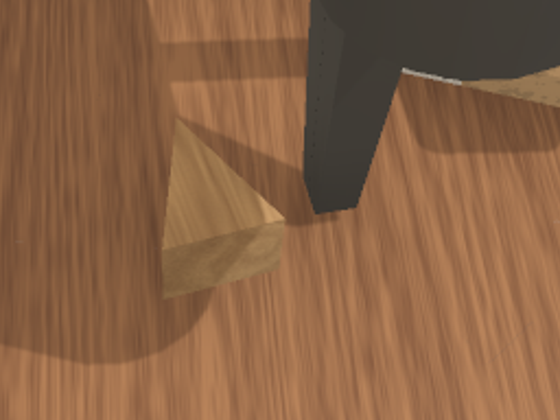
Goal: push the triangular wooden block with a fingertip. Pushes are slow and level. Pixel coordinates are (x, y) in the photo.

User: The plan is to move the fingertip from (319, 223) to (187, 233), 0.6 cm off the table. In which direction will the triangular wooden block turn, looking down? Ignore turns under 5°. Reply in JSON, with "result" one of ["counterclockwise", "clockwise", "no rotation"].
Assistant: {"result": "clockwise"}
